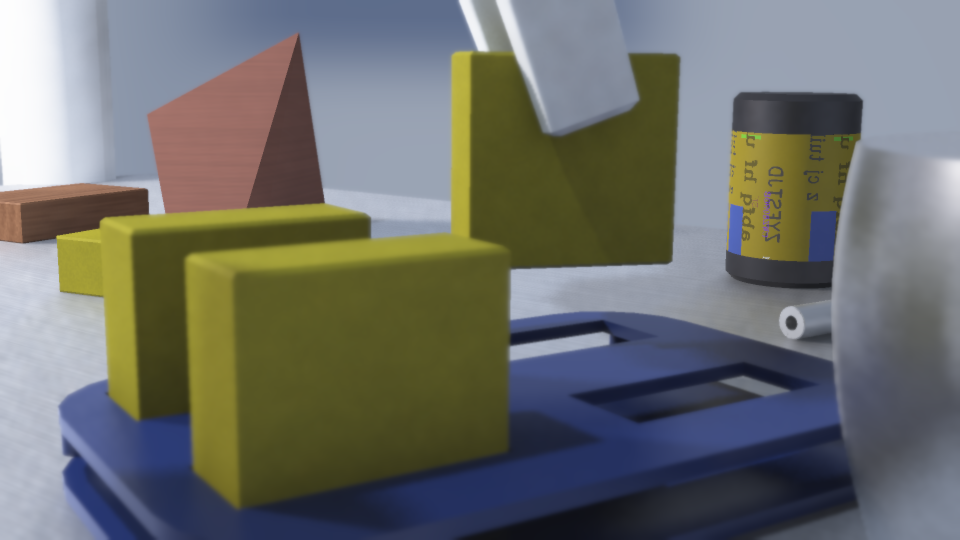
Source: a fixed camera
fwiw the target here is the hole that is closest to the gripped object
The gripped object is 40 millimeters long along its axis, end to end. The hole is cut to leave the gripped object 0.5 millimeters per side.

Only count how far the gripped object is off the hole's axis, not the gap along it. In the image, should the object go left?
Yes

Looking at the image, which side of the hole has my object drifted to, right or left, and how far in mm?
Right, 1.4 mm
